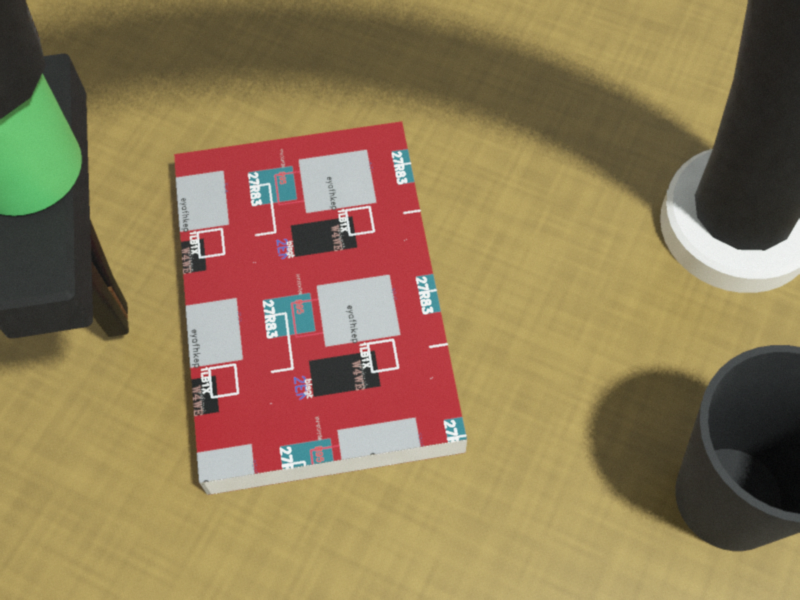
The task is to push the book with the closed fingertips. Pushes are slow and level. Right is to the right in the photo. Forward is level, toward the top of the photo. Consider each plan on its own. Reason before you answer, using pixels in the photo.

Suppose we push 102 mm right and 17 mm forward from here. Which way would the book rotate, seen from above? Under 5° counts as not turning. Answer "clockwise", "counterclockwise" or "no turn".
Center of mass: (311, 295)
Path: (117, 319) to (303, 290)
The line of the push goes through the center of mass.
That leaves almost no lever to turn it.
Answer: no turn

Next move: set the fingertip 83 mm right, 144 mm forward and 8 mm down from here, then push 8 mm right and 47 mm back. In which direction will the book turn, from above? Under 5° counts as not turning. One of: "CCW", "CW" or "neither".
Center of mass: (311, 295)
Path: (283, 114) to (292, 177)
The line of the push goes through the center of mass.
That leaves almost no lever to turn it.
Answer: neither

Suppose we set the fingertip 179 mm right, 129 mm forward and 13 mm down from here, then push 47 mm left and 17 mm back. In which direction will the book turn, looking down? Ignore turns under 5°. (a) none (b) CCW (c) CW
Center of mass: (311, 295)
Path: (437, 137) to (361, 161)
Looking along the push, its line passes 79 mm right of the center of mass.
Pushing on the right turns it counterclockwise.
Answer: b
